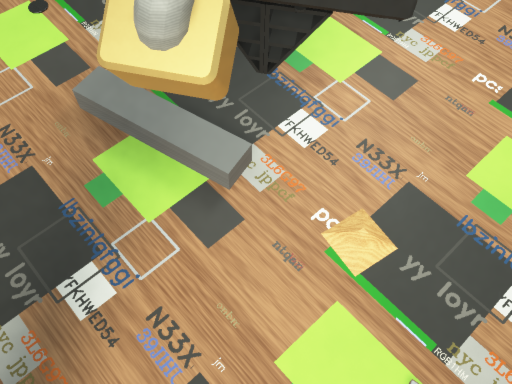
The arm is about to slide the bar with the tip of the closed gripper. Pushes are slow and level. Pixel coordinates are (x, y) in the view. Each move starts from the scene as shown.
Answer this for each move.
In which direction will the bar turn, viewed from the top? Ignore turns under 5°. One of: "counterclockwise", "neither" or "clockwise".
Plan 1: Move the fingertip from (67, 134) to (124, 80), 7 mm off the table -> clockwise
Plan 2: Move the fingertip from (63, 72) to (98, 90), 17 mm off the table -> neither
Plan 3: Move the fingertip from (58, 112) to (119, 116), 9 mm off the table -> clockwise
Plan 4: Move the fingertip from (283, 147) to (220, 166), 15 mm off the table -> clockwise
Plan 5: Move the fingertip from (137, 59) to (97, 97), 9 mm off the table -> counterclockwise
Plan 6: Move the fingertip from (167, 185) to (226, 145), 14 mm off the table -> counterclockwise
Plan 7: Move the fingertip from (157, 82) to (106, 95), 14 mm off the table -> counterclockwise
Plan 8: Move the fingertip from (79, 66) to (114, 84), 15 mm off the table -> neither
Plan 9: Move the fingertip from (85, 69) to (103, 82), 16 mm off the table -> neither
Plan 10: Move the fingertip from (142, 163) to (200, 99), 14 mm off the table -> counterclockwise
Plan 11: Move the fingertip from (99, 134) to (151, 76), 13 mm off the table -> clockwise
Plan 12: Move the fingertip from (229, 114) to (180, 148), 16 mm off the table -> clockwise
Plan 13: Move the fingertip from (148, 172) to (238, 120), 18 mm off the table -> counterclockwise
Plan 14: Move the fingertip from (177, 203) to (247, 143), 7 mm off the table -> counterclockwise
